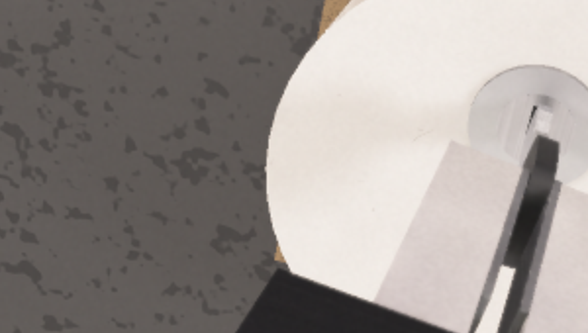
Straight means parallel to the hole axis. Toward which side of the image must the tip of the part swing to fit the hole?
Right
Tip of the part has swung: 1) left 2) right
1
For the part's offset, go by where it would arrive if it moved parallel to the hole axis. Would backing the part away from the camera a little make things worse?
No
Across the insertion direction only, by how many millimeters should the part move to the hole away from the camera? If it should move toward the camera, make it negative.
+3.1 mm
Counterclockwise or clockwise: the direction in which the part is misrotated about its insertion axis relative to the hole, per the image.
clockwise
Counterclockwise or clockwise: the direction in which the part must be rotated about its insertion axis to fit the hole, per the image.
counterclockwise
